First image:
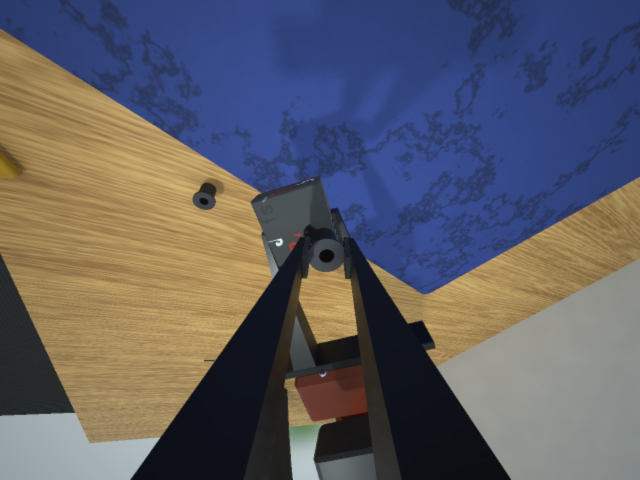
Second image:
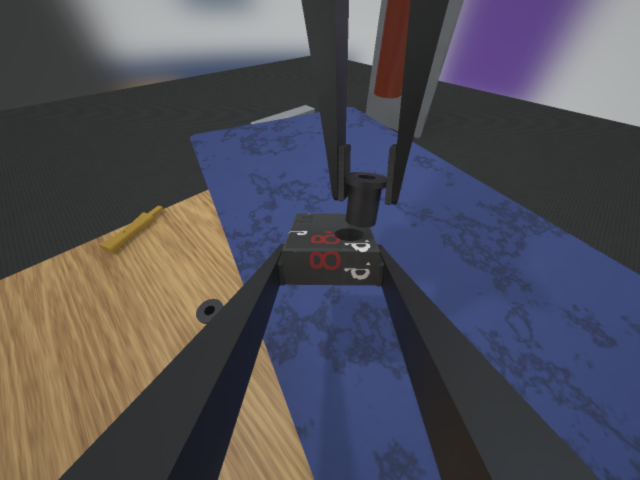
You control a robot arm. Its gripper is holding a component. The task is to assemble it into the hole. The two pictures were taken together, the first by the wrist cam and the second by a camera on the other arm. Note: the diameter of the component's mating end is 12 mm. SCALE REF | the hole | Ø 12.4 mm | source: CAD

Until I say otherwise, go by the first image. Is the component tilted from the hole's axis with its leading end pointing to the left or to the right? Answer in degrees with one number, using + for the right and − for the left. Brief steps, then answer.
Leading end at [323, 238]
10 mm back along its center line: [325, 248]
If it were straight, that would be at [323, 248]
The difference has a component of 1.7 px to the right
At about 2.19 px/mm, that's 1.7 / 2.19 = 0.8 mm
Its back end leans asin(0.8 / 10) = 5° that way, so its leading end points to the left
Final answer: -5
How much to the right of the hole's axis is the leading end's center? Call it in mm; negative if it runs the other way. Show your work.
Leading end at [323, 238], hole at [315, 234]
Gap along the axis ≈ 6.3 mm
Pushed straight in, it lands at [323, 233]
Its miss has a component of 8.3 px to the right
Scale that way ≈ 1.93 px/mm
Offset = 8.3 / 1.93 = 4.3 mm
Final answer: 4.3
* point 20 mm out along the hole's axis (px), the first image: [313, 252]
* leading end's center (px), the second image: [360, 221]
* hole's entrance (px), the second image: [349, 234]
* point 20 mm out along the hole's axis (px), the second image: [351, 186]
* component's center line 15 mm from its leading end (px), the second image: [366, 184]
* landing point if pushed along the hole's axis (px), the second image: [359, 235]
